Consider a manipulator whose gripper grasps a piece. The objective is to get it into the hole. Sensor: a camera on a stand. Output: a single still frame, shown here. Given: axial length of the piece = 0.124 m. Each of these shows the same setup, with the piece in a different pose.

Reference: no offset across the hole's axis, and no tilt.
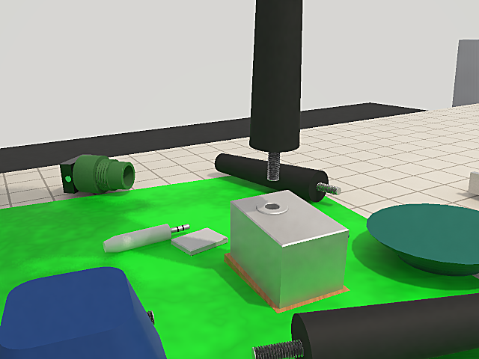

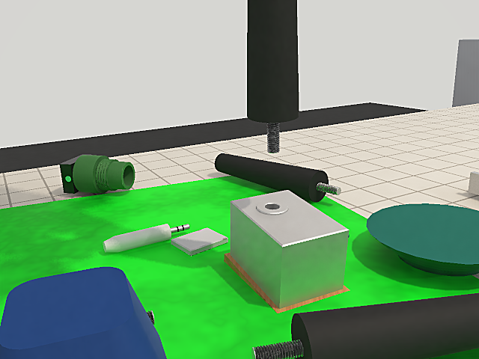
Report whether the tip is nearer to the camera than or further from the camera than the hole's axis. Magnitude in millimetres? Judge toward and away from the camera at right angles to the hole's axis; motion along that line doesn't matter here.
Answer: Nearer, 1.5 mm

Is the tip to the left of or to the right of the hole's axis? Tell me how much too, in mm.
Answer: Left, 0.3 mm
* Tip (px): (273, 151)
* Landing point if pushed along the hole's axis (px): (271, 207)
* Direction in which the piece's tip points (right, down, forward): [0.04, 0.92, 0.39]

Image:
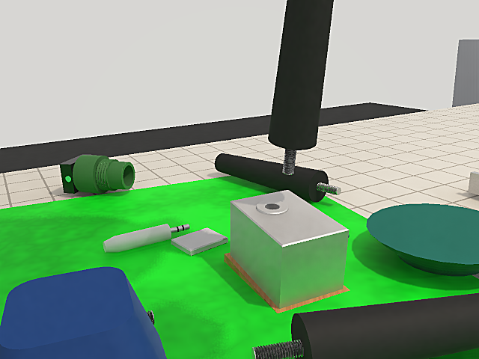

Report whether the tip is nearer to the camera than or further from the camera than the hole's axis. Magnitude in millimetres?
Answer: Further, 9.9 mm

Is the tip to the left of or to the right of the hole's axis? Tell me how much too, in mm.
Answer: Right, 7.2 mm
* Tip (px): (288, 172)
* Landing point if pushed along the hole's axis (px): (286, 198)
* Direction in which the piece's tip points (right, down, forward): [-0.07, 0.89, 0.45]

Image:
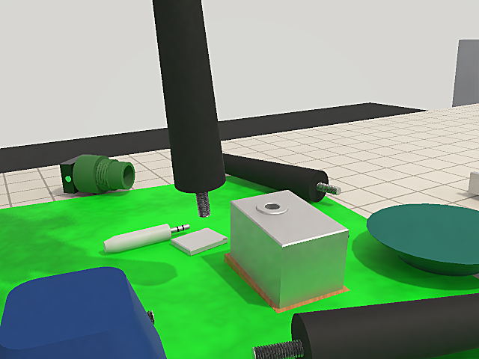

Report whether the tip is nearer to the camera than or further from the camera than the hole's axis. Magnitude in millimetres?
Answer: Nearer, 11.3 mm

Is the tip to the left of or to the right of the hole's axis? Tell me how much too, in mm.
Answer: Left, 32.8 mm
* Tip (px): (204, 214)
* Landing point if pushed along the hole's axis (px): (204, 215)
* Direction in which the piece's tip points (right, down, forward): [0.08, 0.91, 0.41]

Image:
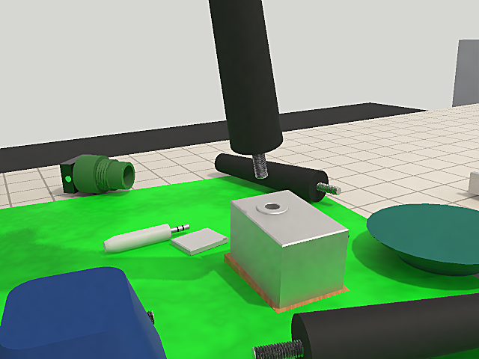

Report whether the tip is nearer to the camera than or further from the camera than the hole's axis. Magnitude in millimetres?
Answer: Nearer, 9.2 mm

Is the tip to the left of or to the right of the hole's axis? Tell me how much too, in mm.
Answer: Left, 5.5 mm
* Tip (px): (261, 175)
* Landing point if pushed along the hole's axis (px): (260, 213)
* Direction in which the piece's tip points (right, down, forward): [0.15, 0.85, 0.50]

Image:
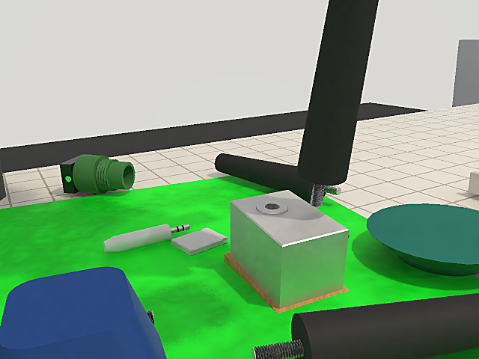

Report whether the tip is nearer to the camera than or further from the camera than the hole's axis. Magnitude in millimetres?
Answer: Nearer, 0.1 mm

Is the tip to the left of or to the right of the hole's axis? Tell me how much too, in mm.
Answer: Right, 21.3 mm
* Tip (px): (315, 204)
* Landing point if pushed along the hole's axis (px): (315, 208)
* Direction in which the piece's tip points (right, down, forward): [-0.08, 0.87, 0.48]

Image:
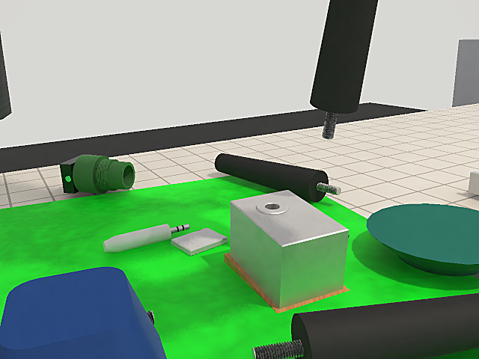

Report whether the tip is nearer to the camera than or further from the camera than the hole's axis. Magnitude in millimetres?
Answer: Further, 22.1 mm

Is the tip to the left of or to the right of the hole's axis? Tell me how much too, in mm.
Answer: Right, 25.6 mm
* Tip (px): (327, 137)
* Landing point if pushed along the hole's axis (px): (323, 192)
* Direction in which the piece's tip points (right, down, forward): [-0.08, 0.87, 0.48]

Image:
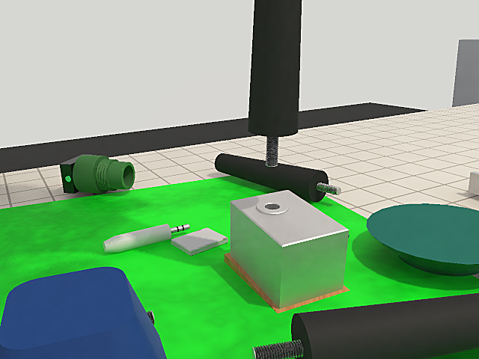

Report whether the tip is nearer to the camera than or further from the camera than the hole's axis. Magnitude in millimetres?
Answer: Further, 1.4 mm

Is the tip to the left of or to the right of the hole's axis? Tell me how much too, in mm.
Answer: Left, 1.0 mm
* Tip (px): (271, 165)
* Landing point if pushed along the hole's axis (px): (270, 204)
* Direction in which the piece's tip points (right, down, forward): [-0.01, 0.93, 0.36]
